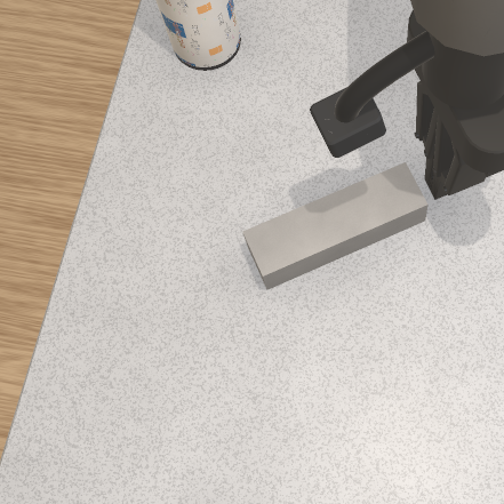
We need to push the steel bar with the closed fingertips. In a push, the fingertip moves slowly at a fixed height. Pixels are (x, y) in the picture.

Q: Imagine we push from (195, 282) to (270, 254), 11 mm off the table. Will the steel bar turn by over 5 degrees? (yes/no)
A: no
